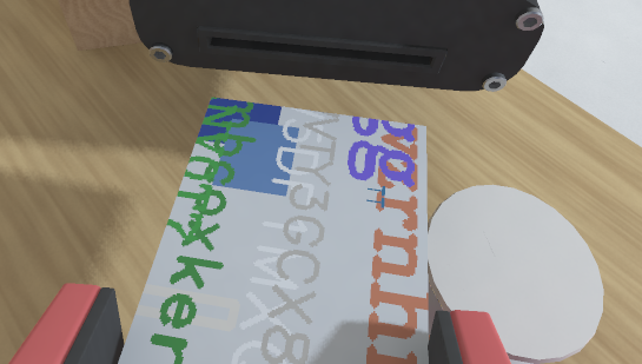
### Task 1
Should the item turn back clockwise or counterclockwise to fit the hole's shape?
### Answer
clockwise
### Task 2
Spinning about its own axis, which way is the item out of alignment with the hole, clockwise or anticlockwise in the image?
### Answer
It's out anticlockwise.
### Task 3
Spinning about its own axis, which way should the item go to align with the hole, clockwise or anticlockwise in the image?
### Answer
It should go clockwise.
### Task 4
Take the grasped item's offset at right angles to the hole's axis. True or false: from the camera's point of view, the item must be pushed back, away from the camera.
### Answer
False
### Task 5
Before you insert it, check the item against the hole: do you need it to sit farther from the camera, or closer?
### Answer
Closer
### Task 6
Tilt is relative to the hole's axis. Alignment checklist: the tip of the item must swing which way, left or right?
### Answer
left
